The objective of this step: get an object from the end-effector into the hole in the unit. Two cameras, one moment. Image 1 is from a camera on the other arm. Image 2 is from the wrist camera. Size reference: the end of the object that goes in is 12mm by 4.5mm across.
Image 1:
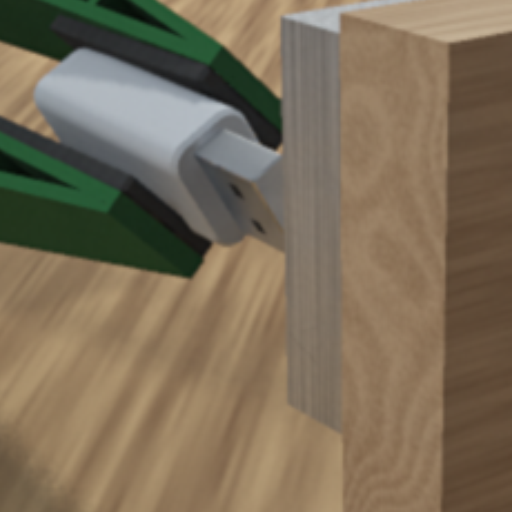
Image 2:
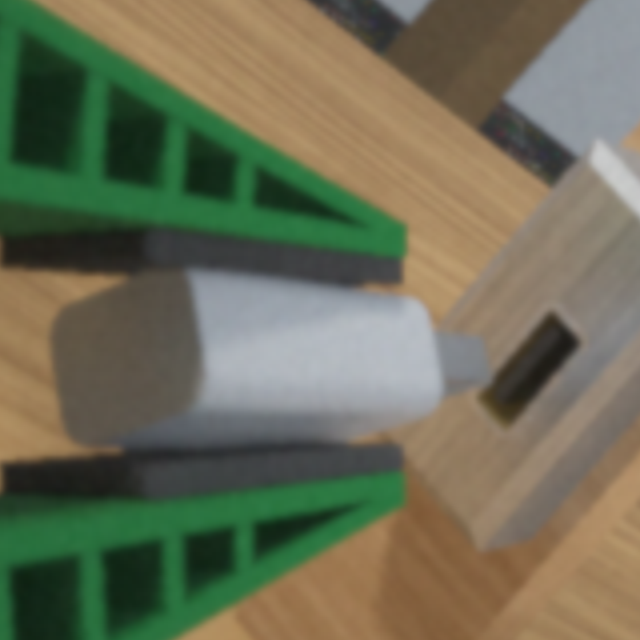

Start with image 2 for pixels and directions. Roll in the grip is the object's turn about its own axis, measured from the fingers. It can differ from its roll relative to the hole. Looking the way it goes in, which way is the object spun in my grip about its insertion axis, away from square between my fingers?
Counterclockwise
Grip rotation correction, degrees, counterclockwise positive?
-15°
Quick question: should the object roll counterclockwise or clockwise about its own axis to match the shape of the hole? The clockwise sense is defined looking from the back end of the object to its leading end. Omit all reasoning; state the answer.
Counterclockwise
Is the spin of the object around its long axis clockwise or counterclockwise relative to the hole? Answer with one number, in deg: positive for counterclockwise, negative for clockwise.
-31
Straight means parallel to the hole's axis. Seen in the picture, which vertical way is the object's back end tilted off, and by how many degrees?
Up, 2°
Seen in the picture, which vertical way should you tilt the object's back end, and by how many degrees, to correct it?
Down, 2°
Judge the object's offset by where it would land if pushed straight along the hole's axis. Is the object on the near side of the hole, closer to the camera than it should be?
No
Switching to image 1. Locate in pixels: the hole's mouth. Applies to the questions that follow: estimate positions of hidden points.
[338, 212]
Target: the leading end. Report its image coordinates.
[292, 209]
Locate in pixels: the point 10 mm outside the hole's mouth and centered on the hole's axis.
[279, 187]
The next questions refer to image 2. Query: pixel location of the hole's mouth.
[528, 370]
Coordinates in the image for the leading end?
[434, 376]
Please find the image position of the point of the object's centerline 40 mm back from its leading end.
[174, 360]
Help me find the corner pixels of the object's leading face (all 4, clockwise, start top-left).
[378, 369], [483, 336], [493, 383], [388, 416]
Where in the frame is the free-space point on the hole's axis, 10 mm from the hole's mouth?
[483, 371]
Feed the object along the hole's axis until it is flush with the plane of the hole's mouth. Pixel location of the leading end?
[490, 375]
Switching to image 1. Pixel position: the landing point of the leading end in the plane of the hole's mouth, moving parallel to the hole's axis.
[360, 238]
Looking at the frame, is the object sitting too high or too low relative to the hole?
Too low
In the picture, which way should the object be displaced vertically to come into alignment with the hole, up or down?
Up
